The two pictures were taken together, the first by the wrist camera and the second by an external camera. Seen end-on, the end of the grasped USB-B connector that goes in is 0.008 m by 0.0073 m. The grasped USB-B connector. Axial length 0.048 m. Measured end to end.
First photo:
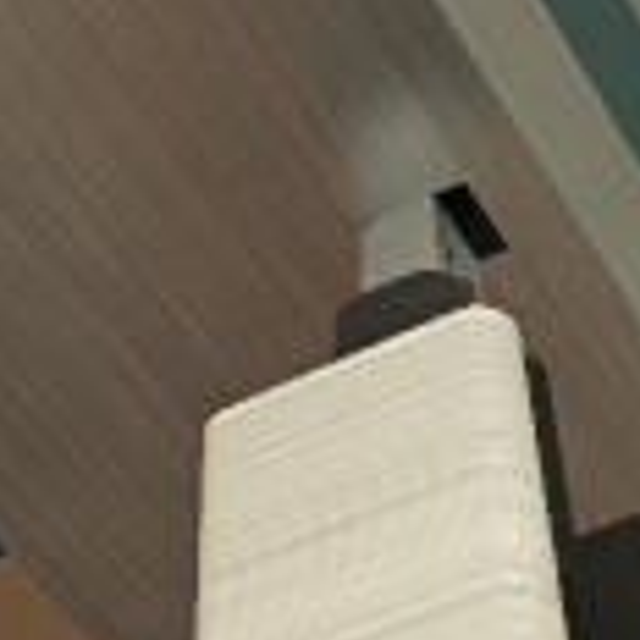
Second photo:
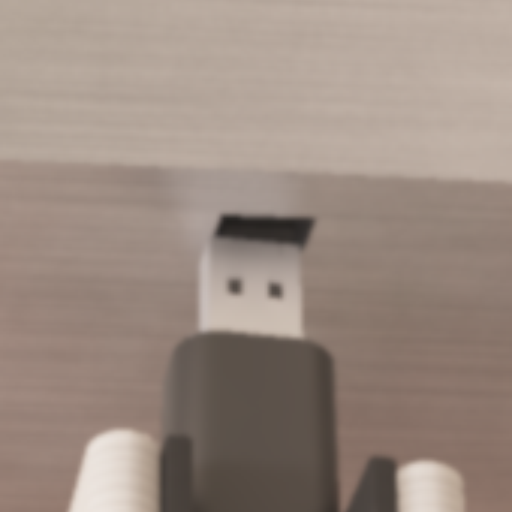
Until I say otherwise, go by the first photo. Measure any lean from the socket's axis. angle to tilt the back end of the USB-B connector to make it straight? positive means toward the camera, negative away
-6°

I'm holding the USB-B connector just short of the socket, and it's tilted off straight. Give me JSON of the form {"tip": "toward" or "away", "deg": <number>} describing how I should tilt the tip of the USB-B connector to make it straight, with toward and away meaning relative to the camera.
{"tip": "toward", "deg": 6}

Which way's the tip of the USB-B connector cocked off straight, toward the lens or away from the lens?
Away

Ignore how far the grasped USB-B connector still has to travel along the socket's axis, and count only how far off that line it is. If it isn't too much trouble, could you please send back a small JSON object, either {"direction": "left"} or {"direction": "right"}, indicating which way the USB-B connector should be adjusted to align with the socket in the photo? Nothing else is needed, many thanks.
{"direction": "right"}
